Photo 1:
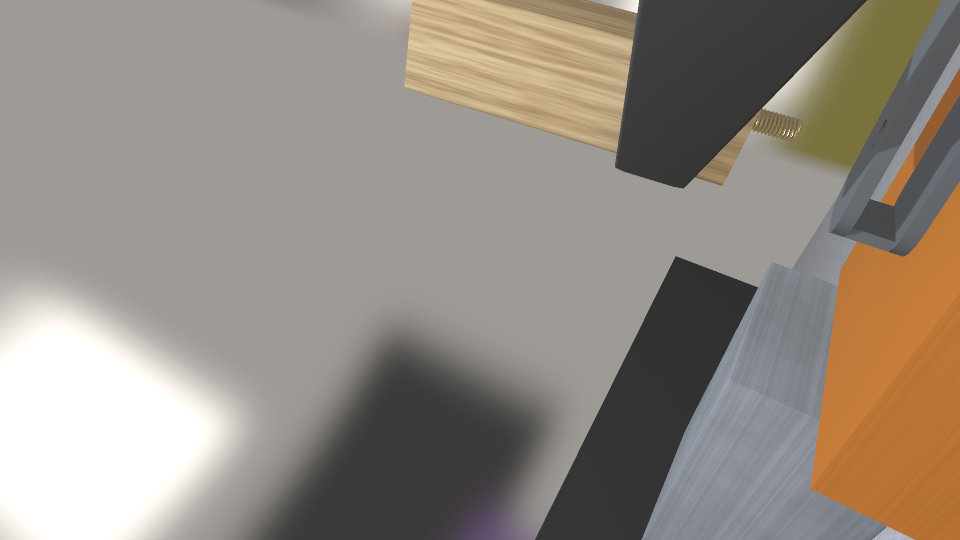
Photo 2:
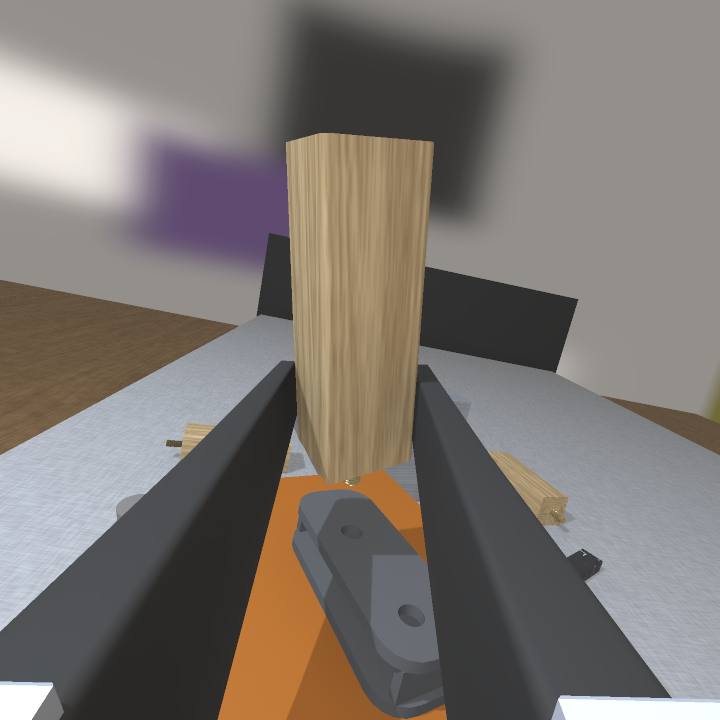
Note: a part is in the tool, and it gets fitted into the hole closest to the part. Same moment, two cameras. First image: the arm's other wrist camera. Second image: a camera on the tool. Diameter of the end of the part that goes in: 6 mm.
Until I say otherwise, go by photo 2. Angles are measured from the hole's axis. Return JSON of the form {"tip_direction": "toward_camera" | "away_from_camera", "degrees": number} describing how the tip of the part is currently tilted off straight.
{"tip_direction": "away_from_camera", "degrees": 12}
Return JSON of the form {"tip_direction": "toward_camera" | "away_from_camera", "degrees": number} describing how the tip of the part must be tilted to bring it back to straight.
{"tip_direction": "toward_camera", "degrees": 12}
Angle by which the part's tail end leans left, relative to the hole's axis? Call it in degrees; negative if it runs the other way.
9
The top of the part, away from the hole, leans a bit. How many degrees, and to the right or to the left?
9° to the left
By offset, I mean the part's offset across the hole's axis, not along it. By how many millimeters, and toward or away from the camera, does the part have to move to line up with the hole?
2 mm toward the camera.
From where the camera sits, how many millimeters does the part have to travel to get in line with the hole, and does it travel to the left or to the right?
4 mm, to the right
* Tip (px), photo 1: (796,131)
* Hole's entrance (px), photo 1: (879,134)
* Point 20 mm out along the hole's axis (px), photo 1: (792,111)
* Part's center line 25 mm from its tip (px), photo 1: (699,103)
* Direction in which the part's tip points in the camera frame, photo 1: [0.94, 0.32, -0.13]
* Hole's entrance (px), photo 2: (351,531)
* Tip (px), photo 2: (351,480)
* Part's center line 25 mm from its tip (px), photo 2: (352,415)
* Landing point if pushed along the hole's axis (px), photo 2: (342,525)
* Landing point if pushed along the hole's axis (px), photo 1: (870,151)
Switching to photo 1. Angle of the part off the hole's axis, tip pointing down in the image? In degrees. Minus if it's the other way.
0
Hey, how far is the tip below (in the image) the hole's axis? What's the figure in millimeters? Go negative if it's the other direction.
4
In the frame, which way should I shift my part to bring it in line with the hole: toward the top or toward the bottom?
top
